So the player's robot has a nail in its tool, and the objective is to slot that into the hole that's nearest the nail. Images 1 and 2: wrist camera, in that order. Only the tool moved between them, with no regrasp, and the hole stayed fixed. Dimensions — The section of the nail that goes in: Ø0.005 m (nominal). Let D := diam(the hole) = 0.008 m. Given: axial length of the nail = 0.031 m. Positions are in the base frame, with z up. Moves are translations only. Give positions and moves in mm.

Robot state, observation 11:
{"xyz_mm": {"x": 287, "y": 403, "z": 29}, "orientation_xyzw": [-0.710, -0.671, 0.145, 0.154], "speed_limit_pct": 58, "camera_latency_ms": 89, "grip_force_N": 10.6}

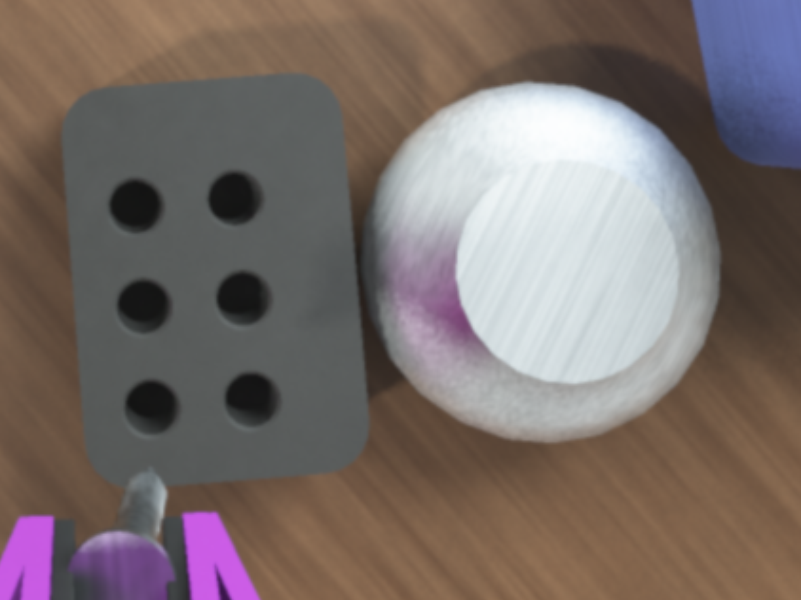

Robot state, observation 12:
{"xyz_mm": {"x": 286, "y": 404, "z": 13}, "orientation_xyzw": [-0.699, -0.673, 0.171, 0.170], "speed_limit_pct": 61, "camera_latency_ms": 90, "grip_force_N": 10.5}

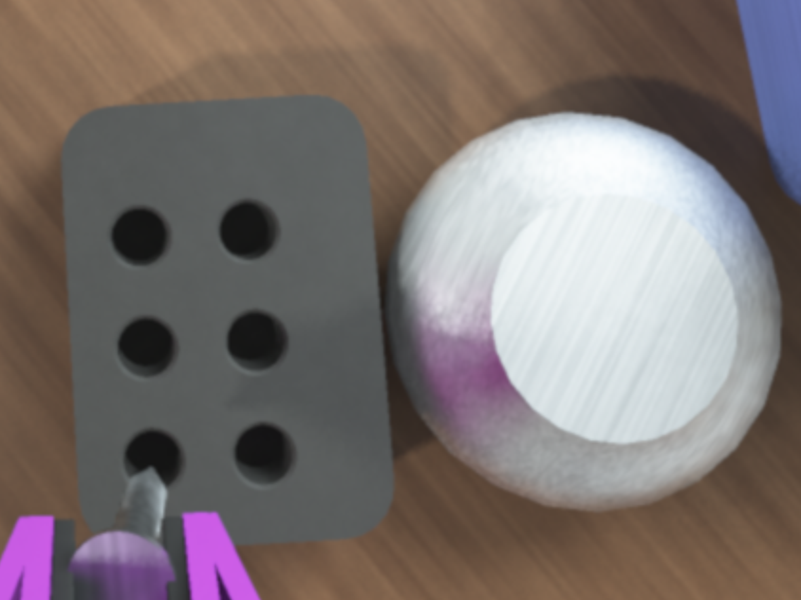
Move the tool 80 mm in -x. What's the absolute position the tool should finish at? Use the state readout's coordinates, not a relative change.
{"x": 206, "y": 404, "z": 13}

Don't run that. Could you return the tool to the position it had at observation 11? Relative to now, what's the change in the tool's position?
{"x": 1, "y": -1, "z": 16}
